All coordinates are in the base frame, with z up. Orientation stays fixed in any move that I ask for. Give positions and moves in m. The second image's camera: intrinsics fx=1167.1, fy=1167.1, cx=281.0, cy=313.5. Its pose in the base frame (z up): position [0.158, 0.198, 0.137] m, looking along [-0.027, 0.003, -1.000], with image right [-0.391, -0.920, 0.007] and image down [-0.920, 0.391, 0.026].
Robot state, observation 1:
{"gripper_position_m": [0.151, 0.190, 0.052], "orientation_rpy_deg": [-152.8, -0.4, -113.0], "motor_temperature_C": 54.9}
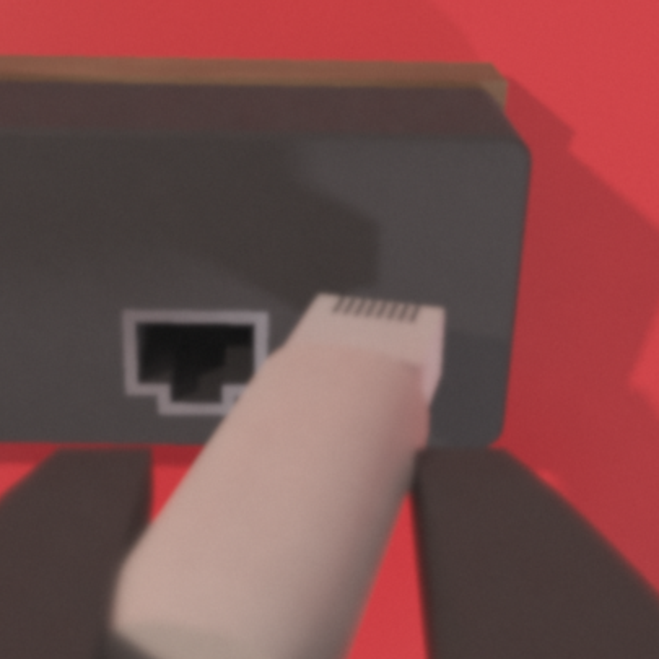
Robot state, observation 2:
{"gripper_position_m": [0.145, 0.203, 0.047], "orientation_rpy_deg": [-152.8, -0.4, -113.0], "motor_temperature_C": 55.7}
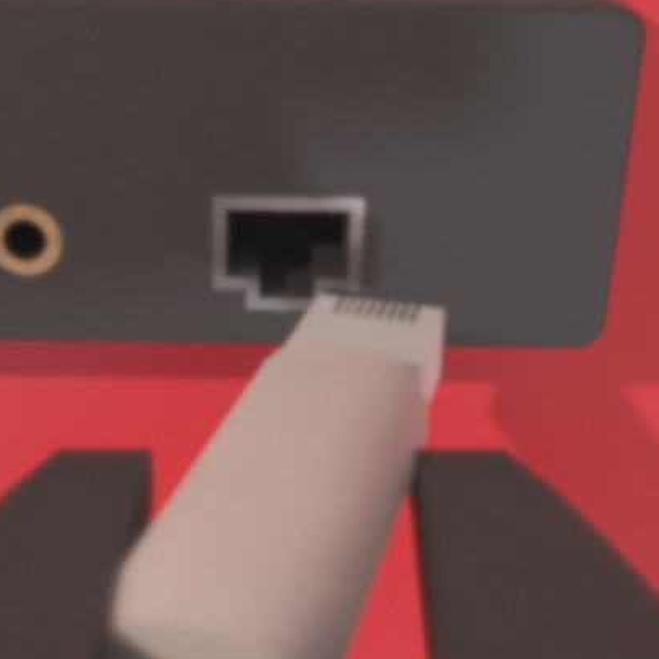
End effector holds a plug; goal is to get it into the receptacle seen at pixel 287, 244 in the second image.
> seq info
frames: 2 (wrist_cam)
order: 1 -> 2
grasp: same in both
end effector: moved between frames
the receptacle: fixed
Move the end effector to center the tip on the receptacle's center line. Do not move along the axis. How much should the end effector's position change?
[0.008, 0.006, 0.002]

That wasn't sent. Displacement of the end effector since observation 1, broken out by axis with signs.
[-0.006, 0.013, -0.005]

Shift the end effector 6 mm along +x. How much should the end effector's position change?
[0.006, 0.000, 0.000]
